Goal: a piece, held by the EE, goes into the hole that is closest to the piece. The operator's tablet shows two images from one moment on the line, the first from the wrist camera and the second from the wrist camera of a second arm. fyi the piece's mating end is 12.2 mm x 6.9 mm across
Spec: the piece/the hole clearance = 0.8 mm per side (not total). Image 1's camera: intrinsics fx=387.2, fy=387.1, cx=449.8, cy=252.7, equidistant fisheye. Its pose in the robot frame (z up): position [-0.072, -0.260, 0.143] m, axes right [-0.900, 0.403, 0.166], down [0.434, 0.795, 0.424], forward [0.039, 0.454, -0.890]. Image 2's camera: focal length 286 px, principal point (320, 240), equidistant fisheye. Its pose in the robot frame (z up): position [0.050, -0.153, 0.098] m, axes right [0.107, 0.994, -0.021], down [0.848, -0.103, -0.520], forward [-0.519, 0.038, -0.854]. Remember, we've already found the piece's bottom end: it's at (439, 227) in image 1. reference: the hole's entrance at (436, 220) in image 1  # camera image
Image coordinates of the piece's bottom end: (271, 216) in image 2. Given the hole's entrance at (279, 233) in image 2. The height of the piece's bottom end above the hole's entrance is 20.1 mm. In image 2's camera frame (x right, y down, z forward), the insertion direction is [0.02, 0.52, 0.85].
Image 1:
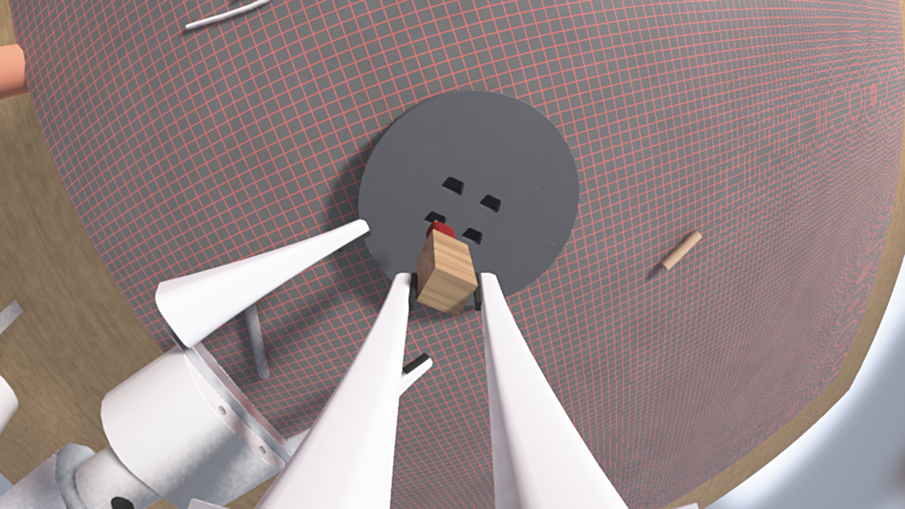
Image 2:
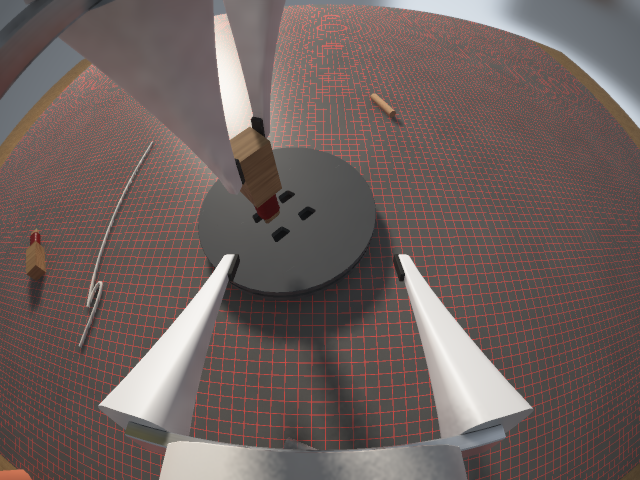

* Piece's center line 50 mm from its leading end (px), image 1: (444, 270)
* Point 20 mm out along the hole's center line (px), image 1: (440, 232)
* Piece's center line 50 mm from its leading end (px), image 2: (253, 169)
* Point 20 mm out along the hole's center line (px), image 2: (275, 217)
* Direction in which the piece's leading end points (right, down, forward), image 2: [0.04, 0.43, 0.90]
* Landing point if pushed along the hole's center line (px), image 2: (275, 233)
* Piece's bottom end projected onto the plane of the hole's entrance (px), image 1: (434, 215)
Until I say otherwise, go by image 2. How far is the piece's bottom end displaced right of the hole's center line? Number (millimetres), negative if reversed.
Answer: -3.0
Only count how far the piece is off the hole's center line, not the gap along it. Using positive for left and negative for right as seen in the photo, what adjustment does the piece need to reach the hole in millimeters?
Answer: -3.0 mm
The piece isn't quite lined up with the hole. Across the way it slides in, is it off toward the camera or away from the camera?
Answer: away
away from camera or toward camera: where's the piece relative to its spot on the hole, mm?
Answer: away from camera, 1.3 mm
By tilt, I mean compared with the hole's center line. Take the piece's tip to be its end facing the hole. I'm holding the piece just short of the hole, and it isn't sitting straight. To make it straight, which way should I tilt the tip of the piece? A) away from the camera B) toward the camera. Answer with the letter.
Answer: B
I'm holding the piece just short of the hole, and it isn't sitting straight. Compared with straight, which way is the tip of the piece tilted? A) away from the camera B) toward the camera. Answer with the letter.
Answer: A
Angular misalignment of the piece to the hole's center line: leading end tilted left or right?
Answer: Right
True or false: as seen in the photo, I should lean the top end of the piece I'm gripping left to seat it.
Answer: False
